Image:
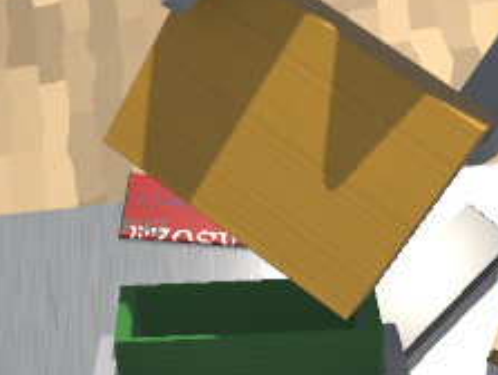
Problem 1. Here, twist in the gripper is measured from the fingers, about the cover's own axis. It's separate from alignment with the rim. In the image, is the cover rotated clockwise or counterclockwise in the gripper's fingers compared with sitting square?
clockwise
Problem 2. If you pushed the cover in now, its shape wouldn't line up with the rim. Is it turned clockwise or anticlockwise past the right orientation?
It's turned clockwise past it.
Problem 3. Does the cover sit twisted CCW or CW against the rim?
It sits twisted 29° CW.
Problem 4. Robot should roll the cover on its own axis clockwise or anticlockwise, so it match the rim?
anticlockwise
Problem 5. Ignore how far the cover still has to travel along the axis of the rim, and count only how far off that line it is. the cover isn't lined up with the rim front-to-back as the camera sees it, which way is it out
back, away from the camera
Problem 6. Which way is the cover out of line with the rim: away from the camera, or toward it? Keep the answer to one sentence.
It is out of line away from the camera.
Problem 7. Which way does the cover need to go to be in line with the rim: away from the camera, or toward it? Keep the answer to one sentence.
It needs to go toward the camera.
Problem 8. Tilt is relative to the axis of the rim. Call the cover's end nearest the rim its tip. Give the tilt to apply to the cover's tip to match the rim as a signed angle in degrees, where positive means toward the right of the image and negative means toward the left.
+32°
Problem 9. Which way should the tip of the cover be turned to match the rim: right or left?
Right
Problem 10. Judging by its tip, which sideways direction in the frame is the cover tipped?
Left
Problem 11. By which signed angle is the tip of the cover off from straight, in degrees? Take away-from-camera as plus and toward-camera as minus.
-11°
